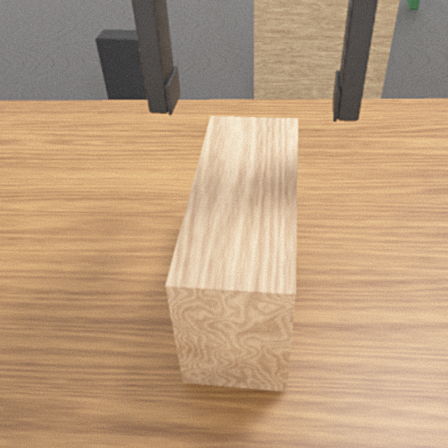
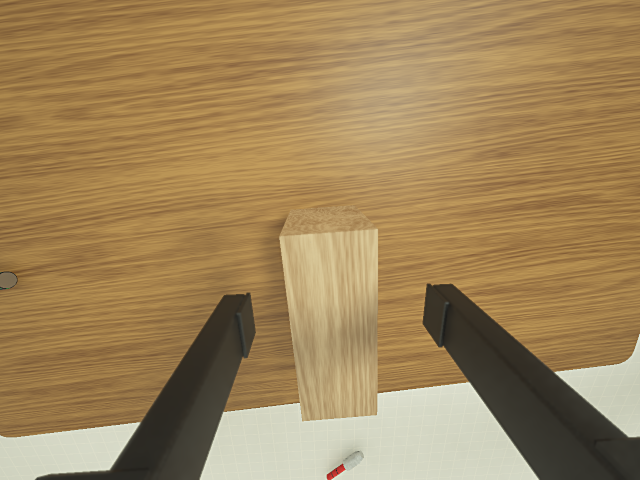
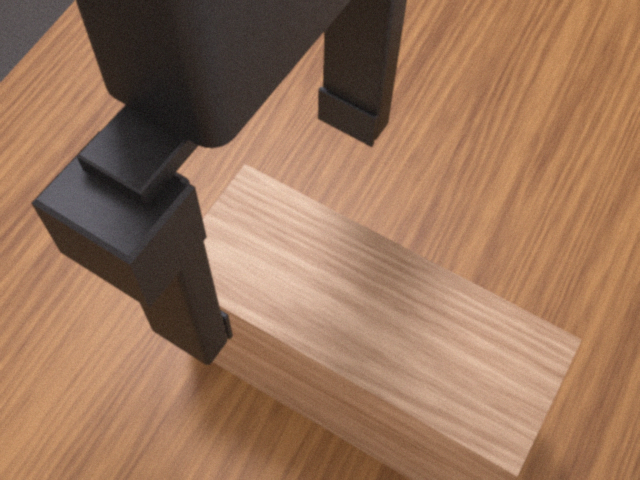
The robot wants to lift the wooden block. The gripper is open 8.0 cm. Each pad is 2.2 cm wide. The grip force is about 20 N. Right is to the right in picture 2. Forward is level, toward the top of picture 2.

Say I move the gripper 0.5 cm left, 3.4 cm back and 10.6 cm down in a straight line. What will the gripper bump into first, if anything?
The table
